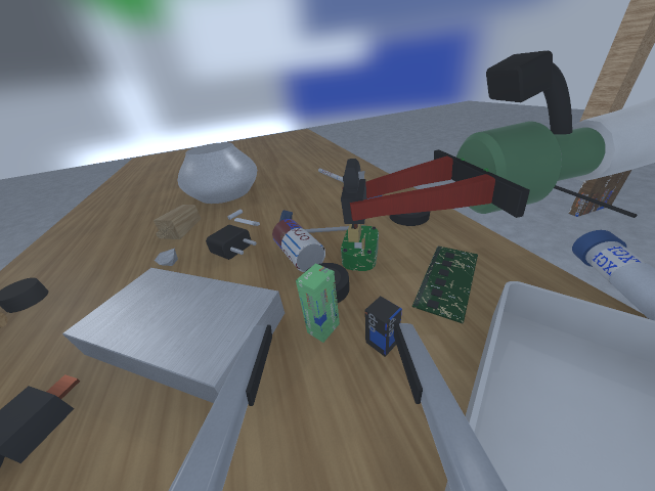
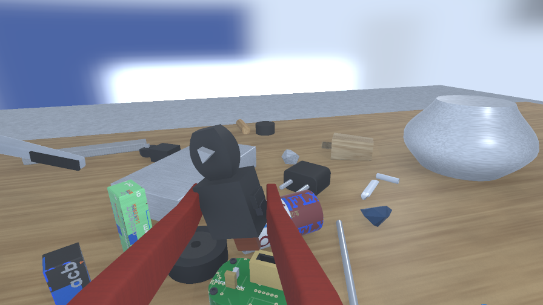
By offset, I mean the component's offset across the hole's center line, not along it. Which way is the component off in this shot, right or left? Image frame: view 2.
It's off to the left.
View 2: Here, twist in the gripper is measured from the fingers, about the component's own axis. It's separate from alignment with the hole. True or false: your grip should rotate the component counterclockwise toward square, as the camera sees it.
True
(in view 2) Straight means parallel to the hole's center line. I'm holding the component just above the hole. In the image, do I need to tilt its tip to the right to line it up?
No
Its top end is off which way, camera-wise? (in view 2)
Away from the camera.
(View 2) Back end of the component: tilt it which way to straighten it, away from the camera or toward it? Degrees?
Toward the camera, 6.0°
